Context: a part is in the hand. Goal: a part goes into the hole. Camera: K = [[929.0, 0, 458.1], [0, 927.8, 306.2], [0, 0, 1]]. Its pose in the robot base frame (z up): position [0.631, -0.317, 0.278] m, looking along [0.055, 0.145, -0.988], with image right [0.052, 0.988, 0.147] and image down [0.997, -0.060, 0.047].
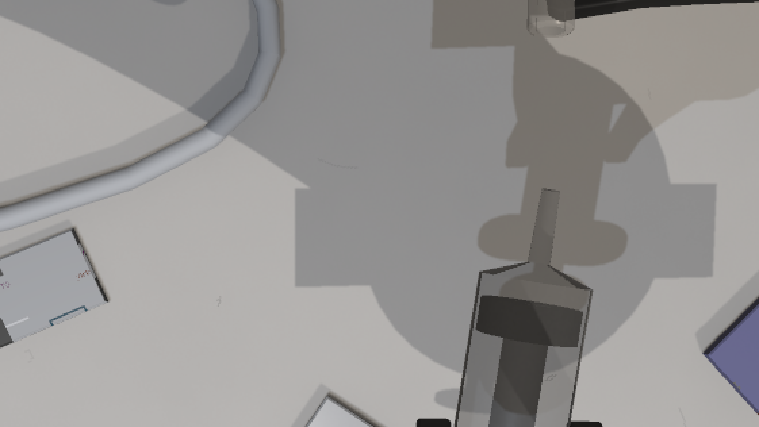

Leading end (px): [551, 190]
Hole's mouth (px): [550, 31]
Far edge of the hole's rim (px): [550, 35]
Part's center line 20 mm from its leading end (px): [532, 304]
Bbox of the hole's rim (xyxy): [536, 26, 564, 35]
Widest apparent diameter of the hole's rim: 28 px
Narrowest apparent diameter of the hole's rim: 10 px
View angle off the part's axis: 86°
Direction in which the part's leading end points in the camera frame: [0.16, -0.98, -0.07]
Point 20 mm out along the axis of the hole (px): [548, 148]
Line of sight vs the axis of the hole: 71°
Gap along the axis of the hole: 26.1 mm
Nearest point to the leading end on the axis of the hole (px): [548, 184]
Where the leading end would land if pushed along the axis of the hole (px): [553, 41]
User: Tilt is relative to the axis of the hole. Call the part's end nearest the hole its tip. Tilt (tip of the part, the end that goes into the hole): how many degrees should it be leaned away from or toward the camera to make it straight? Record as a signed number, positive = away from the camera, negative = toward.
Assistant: 6°
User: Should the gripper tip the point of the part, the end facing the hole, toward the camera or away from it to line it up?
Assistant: Away from it
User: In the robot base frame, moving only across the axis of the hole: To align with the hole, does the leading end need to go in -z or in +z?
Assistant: +z
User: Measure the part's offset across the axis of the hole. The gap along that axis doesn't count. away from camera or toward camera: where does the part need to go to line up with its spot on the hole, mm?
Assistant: toward camera, 5.4 mm
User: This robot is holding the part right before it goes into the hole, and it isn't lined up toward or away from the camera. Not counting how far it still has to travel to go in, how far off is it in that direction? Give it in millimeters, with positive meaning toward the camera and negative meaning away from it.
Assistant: -5.4 mm
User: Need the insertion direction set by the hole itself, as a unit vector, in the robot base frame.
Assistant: [-0.99, 0.09, -0.09]
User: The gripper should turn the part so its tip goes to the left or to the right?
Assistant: So the tip goes to the left.
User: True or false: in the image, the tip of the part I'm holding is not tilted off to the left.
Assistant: True
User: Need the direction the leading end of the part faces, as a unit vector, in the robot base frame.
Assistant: [-0.98, 0.21, 0.04]
